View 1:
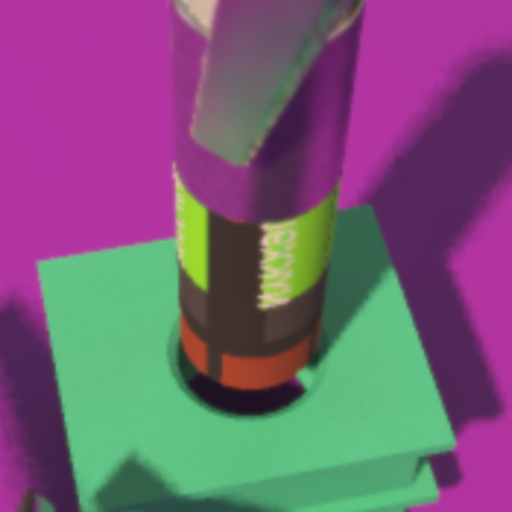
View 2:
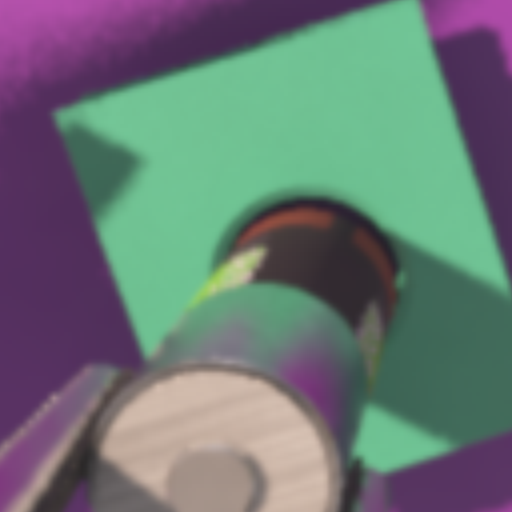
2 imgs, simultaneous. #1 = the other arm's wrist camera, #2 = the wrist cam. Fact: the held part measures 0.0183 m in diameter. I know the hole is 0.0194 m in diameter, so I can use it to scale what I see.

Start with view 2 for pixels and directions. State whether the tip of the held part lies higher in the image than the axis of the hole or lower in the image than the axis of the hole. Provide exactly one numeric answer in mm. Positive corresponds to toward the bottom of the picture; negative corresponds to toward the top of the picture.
0.1
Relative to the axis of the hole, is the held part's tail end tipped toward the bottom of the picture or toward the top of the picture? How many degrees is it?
0°
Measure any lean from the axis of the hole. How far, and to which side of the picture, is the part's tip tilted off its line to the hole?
3° to the right
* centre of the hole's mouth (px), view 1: (248, 349)
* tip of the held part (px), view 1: (249, 328)
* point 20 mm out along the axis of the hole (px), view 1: (252, 262)
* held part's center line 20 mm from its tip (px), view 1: (254, 244)
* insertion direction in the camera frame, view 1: [0.01, 0.56, 0.83]
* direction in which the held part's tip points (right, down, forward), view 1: [0.01, 0.52, 0.85]
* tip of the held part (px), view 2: (308, 294)
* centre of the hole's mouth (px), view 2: (311, 284)
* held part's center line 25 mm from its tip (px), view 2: (280, 350)
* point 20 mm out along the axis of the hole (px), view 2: (301, 324)
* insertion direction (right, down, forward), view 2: [-0.16, -0.18, 0.97]
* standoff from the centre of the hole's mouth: 5.1 mm
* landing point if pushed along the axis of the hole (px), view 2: (311, 284)
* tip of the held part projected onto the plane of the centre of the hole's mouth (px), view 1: (248, 349)
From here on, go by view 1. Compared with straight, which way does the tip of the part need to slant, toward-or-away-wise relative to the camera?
Toward the camera
